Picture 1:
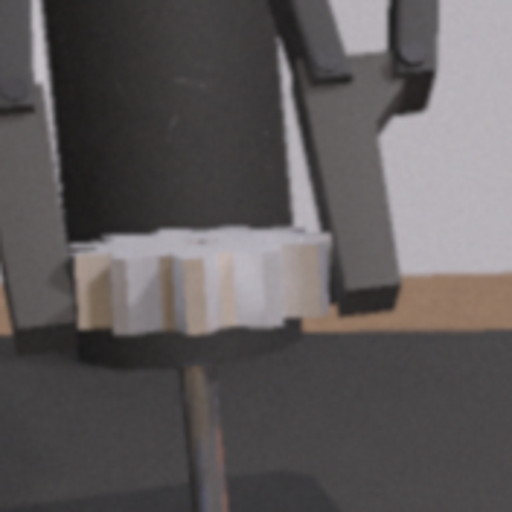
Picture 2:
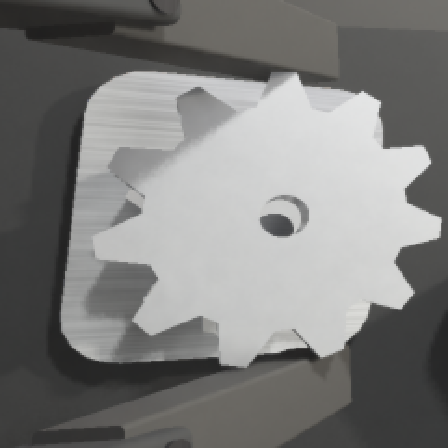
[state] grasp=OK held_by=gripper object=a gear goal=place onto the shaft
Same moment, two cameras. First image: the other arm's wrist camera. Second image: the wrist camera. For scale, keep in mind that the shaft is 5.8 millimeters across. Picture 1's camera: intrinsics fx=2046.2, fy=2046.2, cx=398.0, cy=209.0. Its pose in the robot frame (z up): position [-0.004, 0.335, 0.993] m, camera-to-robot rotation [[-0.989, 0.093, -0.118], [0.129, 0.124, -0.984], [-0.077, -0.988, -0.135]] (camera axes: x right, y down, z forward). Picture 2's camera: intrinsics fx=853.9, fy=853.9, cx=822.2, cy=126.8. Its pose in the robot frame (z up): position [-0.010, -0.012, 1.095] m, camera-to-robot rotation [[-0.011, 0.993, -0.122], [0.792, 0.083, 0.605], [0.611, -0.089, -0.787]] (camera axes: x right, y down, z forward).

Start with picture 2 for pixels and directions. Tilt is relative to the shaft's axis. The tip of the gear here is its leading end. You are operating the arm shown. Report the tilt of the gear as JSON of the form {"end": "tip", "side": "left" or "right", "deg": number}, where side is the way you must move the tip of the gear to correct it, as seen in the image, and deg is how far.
{"end": "tip", "side": "left", "deg": 2}

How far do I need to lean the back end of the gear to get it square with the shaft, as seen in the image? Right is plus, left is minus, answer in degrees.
2°

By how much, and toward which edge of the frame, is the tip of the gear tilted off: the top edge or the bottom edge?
2° toward the bottom edge

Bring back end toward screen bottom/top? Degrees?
Toward screen bottom, 2°

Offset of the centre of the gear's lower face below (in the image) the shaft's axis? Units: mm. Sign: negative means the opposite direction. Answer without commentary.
-1.9

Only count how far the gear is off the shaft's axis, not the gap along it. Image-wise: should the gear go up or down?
Down

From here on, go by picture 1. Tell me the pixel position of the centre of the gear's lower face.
(203, 312)

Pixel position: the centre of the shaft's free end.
(196, 362)

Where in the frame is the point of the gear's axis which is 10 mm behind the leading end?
(199, 252)

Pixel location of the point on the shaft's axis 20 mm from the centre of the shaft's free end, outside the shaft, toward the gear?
(185, 242)

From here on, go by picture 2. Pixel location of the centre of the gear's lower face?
(278, 219)

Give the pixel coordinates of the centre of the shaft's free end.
(273, 230)

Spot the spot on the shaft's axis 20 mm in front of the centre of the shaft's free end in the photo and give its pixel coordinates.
(287, 231)

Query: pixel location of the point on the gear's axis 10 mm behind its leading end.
(283, 216)

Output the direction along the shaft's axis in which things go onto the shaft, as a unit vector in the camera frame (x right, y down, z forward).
[-0.61, 0.09, 0.79]

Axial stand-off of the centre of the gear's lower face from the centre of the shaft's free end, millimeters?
8.2 mm

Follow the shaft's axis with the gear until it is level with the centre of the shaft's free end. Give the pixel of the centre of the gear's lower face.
(273, 219)

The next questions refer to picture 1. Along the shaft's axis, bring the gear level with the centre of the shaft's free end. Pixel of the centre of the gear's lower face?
(207, 361)
